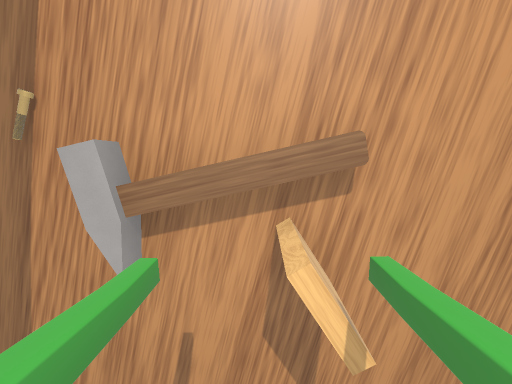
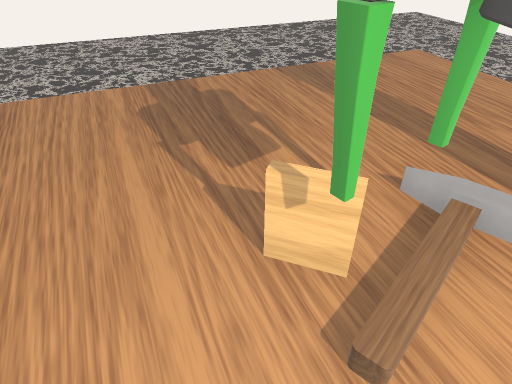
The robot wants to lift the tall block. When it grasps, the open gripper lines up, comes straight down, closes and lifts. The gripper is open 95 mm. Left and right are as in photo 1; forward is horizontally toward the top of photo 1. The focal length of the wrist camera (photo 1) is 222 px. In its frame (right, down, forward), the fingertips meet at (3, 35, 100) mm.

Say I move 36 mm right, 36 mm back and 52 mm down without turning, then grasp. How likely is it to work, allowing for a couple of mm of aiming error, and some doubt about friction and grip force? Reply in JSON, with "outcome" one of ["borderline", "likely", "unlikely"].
{"outcome": "likely"}

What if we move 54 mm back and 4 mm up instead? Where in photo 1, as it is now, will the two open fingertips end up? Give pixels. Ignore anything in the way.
(163, 379) and (363, 380)

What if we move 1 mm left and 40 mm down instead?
(185, 237) and (336, 236)

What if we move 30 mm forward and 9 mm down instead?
(163, 201) and (365, 198)

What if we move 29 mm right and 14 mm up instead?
(215, 288) and (462, 287)
